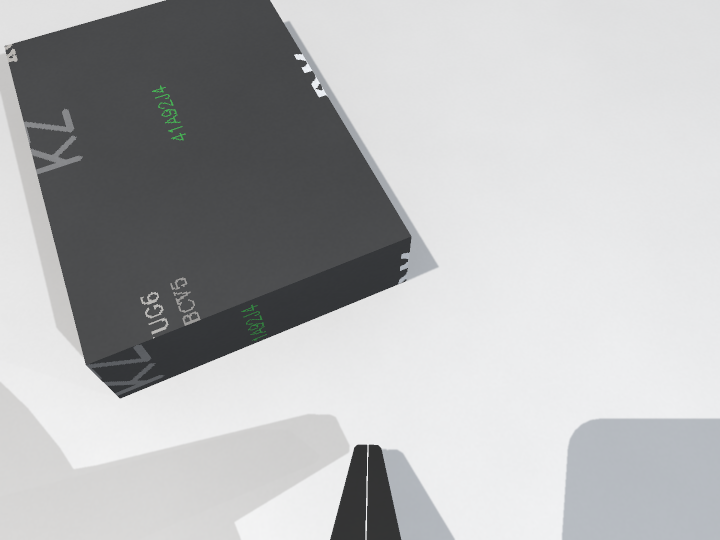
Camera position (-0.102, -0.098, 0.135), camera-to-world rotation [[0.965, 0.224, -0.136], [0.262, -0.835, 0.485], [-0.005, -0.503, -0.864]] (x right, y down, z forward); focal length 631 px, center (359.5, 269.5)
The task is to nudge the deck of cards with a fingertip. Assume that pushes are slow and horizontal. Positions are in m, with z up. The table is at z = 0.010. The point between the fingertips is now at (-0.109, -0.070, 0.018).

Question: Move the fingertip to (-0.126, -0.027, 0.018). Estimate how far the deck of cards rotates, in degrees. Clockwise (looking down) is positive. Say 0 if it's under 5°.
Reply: -8
